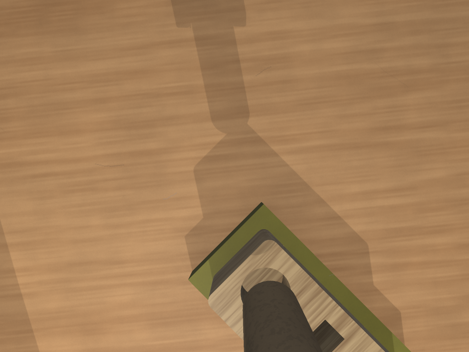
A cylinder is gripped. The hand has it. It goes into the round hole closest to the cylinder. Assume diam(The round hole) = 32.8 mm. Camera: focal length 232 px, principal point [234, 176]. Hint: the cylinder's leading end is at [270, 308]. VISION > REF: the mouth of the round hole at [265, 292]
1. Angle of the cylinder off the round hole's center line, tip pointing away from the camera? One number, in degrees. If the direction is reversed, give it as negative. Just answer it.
0
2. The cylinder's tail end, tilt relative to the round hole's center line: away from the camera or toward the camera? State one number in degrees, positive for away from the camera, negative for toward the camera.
0
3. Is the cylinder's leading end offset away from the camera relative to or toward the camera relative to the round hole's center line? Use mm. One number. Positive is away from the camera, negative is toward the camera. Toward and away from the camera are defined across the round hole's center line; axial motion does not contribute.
-2
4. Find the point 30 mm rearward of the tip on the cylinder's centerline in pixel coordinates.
[280, 348]
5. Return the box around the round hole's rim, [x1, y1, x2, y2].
[240, 267, 290, 318]
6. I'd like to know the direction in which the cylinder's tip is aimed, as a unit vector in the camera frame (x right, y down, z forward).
[0.02, 0.01, 1.00]
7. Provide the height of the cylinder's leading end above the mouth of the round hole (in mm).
21 mm
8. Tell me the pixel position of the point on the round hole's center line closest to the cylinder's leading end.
[270, 311]
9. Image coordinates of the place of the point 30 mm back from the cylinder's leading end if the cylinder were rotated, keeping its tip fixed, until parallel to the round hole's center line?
[280, 348]
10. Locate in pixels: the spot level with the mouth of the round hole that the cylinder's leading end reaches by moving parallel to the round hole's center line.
[265, 290]
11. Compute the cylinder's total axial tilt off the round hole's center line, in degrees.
1°
